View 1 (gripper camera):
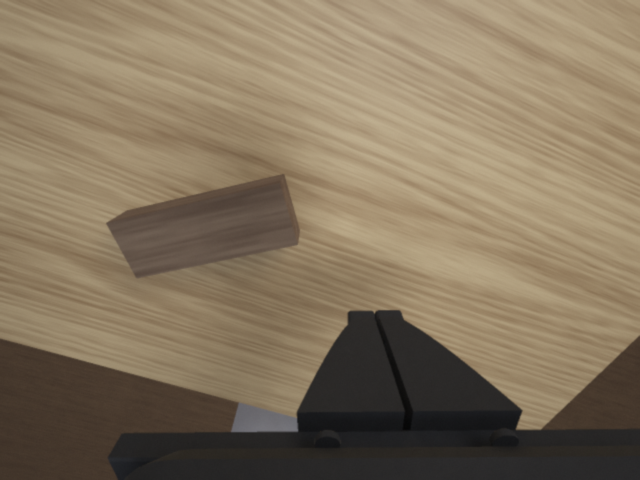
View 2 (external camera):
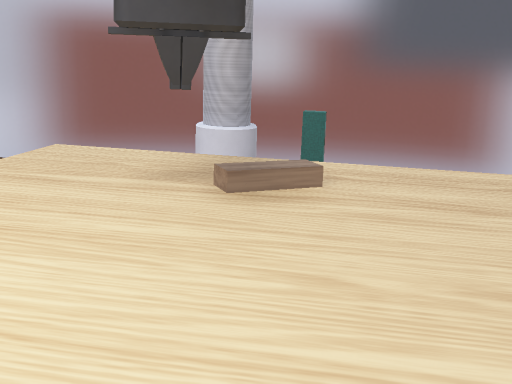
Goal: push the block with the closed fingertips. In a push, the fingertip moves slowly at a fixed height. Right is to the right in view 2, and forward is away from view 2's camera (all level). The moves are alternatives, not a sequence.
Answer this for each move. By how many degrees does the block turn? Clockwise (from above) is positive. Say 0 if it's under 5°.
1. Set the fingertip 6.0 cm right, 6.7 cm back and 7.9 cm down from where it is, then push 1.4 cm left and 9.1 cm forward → 46
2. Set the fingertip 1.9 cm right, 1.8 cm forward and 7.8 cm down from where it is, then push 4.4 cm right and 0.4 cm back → -17
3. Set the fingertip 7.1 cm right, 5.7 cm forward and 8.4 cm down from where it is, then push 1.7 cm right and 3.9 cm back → 12
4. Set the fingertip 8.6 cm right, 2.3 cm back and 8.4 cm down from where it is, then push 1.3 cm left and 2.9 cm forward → 12
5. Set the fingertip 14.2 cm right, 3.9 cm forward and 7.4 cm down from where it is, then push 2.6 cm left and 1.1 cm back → 0
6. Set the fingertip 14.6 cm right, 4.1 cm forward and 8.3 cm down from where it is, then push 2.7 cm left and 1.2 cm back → 0
